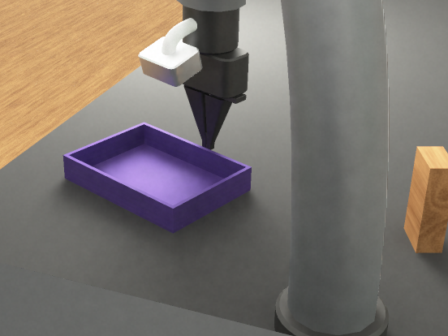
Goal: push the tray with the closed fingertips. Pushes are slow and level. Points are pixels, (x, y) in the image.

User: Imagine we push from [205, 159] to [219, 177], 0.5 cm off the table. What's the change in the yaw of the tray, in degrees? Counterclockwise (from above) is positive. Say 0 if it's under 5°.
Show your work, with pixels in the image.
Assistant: In the image, it goes mostly down.
The center of mass is at [157, 177].
The push's line passes right of the center of mass.
Pushing down, right of the center of mass, turns it clockwise.
Answer: -10
